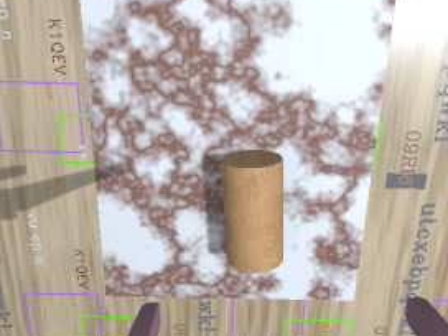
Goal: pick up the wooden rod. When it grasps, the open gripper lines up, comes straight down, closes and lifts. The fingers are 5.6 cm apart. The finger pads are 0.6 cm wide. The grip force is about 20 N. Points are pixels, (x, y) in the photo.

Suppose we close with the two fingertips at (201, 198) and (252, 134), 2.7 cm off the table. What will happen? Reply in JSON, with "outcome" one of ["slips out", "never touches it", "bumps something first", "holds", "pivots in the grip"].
{"outcome": "slips out"}
